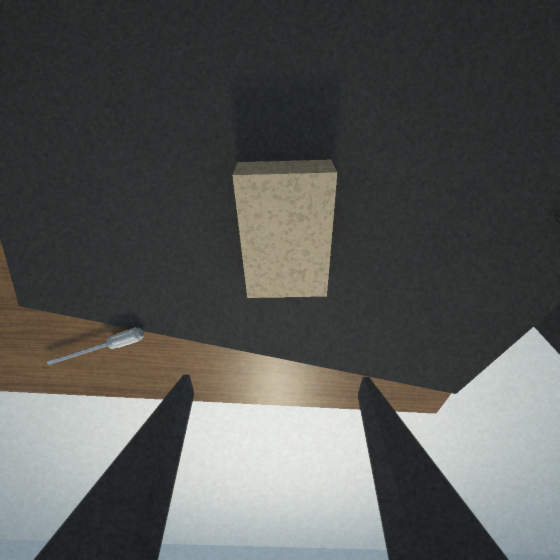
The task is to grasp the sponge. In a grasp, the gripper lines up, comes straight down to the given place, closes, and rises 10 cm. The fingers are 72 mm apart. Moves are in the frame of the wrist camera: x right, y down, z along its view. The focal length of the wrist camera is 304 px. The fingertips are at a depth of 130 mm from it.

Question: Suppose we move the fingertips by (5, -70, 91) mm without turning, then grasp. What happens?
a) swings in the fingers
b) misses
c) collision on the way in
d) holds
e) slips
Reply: d
